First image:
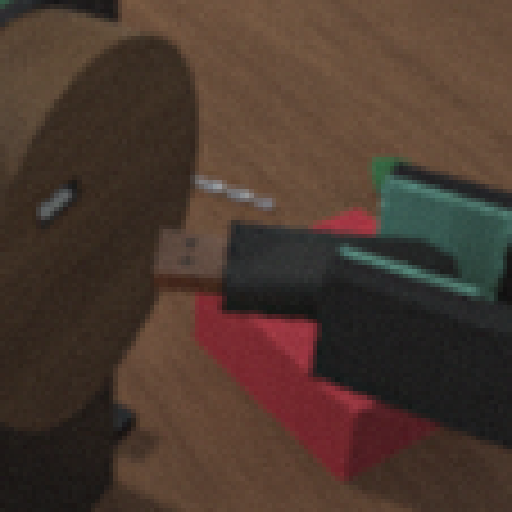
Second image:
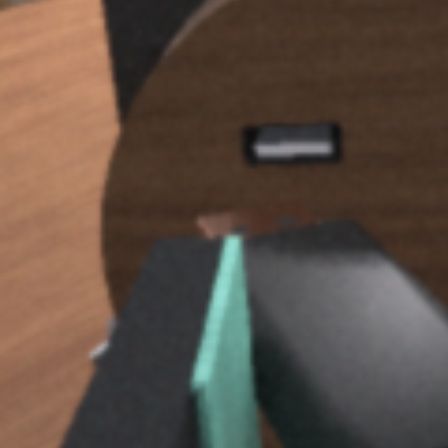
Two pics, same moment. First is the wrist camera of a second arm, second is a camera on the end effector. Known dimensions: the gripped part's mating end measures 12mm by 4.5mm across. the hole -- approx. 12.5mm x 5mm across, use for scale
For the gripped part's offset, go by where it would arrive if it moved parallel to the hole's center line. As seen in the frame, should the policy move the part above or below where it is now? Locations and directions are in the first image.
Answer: Above

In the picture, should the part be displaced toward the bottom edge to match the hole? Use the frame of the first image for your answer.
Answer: No

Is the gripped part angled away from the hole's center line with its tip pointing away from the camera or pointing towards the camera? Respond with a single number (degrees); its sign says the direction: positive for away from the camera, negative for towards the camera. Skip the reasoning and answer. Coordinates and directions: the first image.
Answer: -18

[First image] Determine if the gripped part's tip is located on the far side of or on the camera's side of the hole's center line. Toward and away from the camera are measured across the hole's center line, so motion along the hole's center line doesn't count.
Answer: Camera's side

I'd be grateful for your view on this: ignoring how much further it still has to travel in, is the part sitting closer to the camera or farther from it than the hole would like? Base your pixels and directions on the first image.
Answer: closer

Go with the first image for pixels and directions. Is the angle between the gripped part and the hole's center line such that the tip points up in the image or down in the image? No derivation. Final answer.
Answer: Down
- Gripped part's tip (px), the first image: (156, 258)
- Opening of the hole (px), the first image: (59, 202)
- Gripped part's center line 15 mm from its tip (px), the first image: (241, 267)
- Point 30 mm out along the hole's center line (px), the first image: (205, 254)
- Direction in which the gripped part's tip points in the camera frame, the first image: [-0.99, -0.10, 0.04]
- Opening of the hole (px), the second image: (292, 144)
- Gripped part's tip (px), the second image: (250, 225)
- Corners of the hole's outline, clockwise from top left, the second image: (242, 127), (339, 124), (341, 161), (246, 164)
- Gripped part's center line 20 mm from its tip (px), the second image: (308, 299)
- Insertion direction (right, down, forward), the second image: [0.01, -0.45, 0.89]
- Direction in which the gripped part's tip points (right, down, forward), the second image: [-0.38, -0.42, 0.83]
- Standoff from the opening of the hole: 22 mm
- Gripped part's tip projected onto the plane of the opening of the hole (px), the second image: (268, 159)
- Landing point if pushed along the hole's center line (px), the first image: (50, 220)

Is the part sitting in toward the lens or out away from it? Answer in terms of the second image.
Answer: out

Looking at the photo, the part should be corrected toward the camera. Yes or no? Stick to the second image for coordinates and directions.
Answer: Yes
